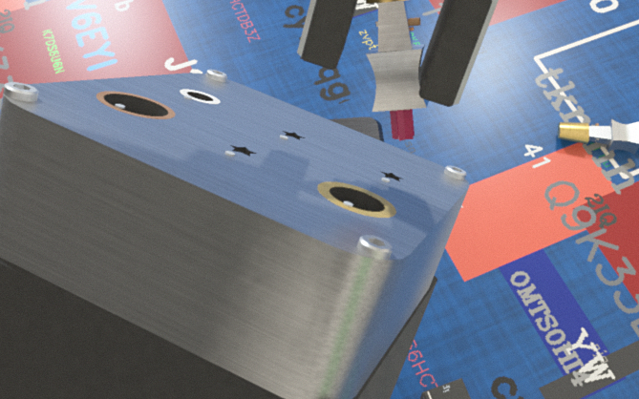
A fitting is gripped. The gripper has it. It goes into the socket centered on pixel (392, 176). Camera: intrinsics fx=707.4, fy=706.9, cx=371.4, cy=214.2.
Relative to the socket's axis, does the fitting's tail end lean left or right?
left
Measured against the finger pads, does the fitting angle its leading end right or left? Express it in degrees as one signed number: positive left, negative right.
-24
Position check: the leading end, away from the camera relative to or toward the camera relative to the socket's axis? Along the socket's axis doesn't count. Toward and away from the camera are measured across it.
toward
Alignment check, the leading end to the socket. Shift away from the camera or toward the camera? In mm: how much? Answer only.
away, 11.8 mm
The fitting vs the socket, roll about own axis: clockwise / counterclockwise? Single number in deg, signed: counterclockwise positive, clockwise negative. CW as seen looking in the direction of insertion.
+10
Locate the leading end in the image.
(404, 138)
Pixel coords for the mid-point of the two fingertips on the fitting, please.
(379, 72)
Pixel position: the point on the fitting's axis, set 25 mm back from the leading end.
(393, 24)
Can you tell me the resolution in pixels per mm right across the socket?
4.0
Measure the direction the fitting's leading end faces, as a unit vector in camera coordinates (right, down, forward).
[0.10, 0.94, 0.33]
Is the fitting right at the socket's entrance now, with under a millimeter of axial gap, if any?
no
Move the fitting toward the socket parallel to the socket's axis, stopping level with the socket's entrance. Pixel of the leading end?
(386, 188)
